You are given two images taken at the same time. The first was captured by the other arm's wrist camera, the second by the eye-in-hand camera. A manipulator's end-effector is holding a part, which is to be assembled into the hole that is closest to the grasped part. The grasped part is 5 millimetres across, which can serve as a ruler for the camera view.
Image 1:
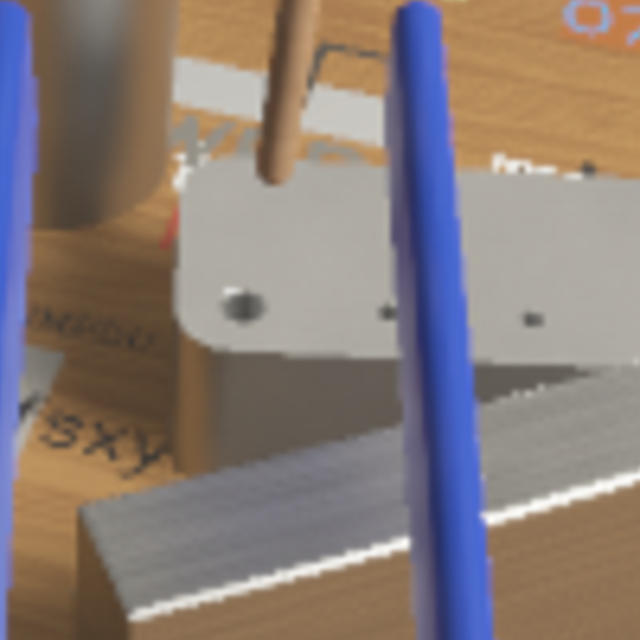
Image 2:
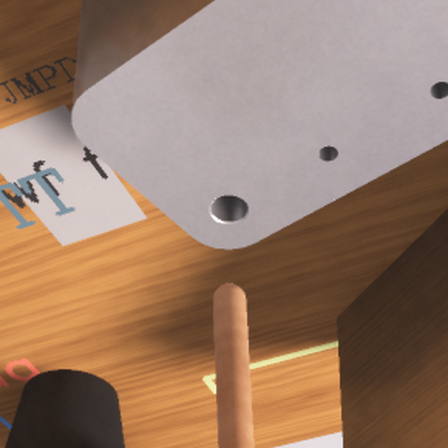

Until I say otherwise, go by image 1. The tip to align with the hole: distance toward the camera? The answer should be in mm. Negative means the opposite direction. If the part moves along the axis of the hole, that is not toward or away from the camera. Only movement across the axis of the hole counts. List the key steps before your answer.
Image 1: tip at (272, 180), hole at (242, 305)
Image 2: tip at (228, 287), hole at (229, 210)
Let g be the gap along the axis, d the offset away from image 1's camera, and s the offset to the right in image 1
s ≈ 2.2 mm
In image 1 it looks 16.1 mm out along the axis: 0.74 g + 0.68 d = 16.1
In image 2 it looks 11.2 mm out along the axis: 0.72 g - 0.56 d - 0.4 s = 11.2
Solving: g = 19.1 mm, d = 2.9 mm
Final answer: +2.9
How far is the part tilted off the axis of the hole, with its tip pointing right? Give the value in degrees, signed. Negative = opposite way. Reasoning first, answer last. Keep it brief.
Tip at (272, 180)
20 mm back along its center line: (291, 55)
If it were straight, that would be at (284, 53)
The difference has a component of 6.3 px right
At about 8.26 px/mm, that's 6.3 / 8.26 = 0.8 mm
Its tail end leans asin(0.8 / 20) = 2° that way, so its tip points left
Final answer: -2
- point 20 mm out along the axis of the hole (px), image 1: (253, 188)
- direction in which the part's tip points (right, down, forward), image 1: [-0.10, 0.79, 0.60]
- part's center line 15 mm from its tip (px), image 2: (232, 369)
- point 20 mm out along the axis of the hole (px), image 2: (228, 309)
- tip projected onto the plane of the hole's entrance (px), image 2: (229, 192)
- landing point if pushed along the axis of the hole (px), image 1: (261, 291)
